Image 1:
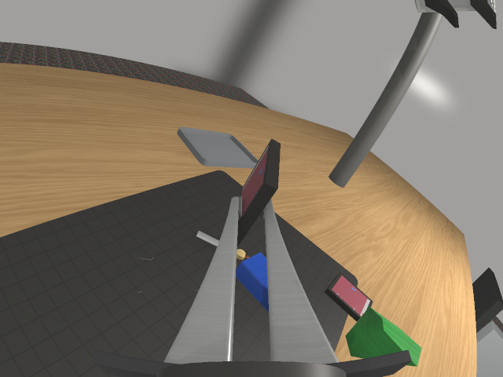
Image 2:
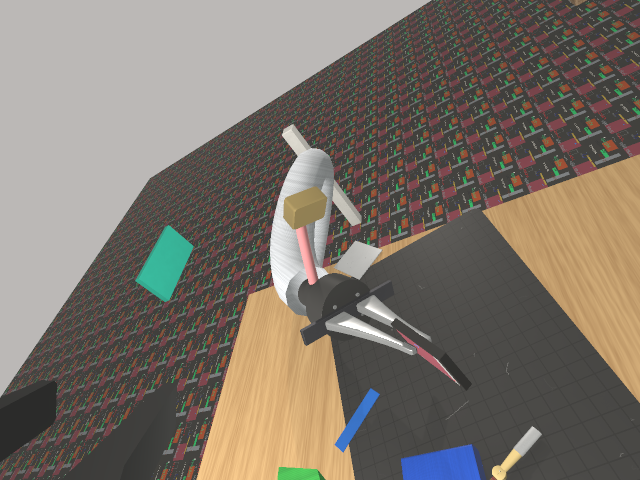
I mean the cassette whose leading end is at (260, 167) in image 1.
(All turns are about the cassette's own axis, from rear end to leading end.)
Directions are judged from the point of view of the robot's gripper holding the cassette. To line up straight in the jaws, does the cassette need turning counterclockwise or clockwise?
Counterclockwise
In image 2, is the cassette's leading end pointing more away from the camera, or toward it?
Toward
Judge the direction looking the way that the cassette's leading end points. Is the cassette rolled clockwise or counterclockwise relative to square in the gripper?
Clockwise
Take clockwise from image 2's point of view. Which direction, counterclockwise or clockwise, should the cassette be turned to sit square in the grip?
Clockwise
